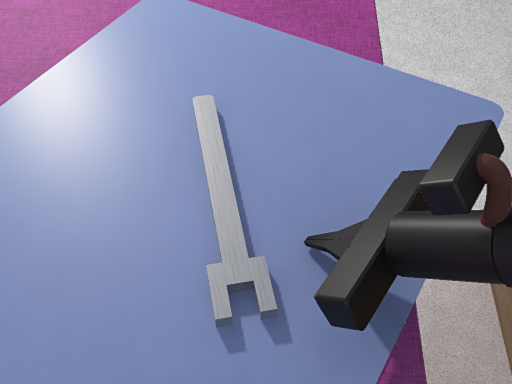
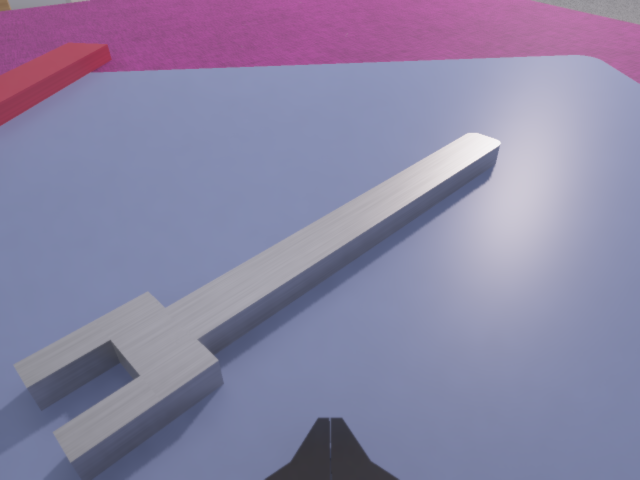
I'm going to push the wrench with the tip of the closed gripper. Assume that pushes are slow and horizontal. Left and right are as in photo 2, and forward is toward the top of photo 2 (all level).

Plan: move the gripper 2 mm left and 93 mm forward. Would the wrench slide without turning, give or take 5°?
Yes

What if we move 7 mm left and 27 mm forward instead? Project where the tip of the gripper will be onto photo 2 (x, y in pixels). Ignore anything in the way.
[308, 352]

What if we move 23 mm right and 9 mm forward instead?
[401, 397]
